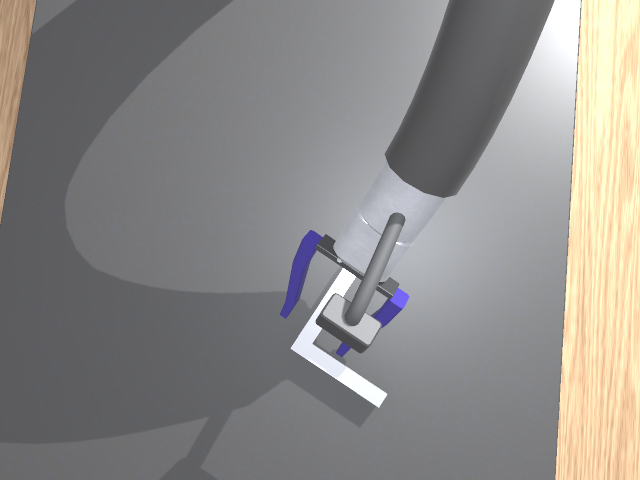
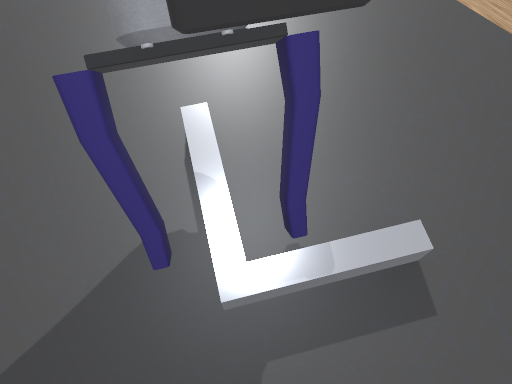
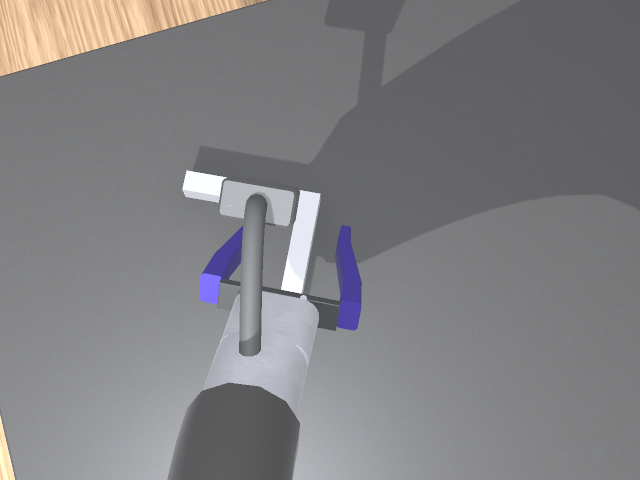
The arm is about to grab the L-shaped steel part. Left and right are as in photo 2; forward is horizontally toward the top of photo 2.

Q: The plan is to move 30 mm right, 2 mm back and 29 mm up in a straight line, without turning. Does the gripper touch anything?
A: No.
